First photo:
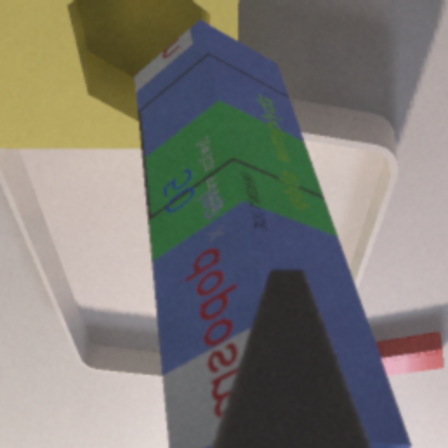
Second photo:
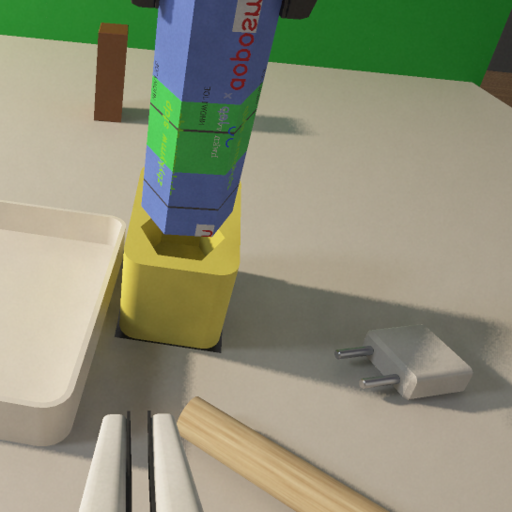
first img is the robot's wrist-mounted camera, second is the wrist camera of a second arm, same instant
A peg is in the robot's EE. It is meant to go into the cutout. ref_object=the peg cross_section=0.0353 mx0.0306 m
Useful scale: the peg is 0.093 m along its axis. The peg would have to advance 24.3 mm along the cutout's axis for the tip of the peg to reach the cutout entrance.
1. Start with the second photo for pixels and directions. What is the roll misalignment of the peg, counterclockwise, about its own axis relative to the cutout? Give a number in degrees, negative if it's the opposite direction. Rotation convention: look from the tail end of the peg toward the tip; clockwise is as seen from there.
6

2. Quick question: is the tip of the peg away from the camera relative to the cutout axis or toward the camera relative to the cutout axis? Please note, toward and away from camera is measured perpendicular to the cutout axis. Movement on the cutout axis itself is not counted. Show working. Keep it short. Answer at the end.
The second photo: tip at [186, 208], cutout at [182, 232]
The first photo: tip at [212, 113], cutout at [146, 55]
Let g be the gap along the axis, d the offset away from the second photo's camera, and s the offset to the right in the second photo
s ≈ 0.2 mm
In the second photo it looks 9.2 mm out along the axis: 0.74 g + 0.67 d = 9.2
In the first photo it looks 13.3 mm across the axis (right is positive): -1.0 d + 0.02 s = 13.3
Solving: g = 24.5 mm, d = -13.3 mm
Answer: toward
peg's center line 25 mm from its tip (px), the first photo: [227, 183]
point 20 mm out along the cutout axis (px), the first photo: [151, 101]
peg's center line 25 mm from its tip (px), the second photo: [195, 154]
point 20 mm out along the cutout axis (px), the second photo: [188, 196]
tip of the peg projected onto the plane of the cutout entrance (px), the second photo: [179, 253]
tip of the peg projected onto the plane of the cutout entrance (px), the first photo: [200, 58]
